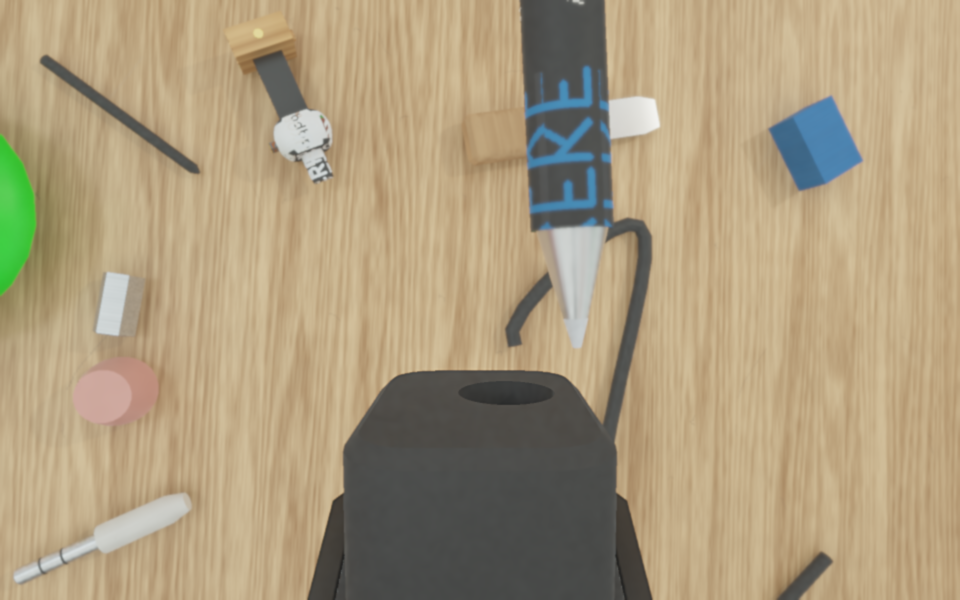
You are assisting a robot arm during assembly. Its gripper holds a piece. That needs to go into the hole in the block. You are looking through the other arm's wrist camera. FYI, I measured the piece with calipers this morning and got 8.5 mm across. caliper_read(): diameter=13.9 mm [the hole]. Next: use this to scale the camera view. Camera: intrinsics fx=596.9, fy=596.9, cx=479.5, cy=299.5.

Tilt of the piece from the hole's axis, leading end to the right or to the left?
Right

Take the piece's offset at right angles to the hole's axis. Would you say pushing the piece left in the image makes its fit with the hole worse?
No

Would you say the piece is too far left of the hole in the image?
No

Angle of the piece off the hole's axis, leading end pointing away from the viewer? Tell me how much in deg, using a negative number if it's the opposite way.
-1

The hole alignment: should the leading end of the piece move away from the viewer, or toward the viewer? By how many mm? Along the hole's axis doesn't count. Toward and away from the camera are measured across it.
22.8 mm away

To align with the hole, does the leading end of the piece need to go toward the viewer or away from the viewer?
Away
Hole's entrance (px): (506, 392)
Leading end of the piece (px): (576, 347)
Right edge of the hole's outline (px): (554, 393)
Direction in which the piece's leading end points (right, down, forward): [0.05, 1.00, 0.07]
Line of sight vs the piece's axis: 81°
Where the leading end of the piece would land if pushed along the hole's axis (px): (575, 447)
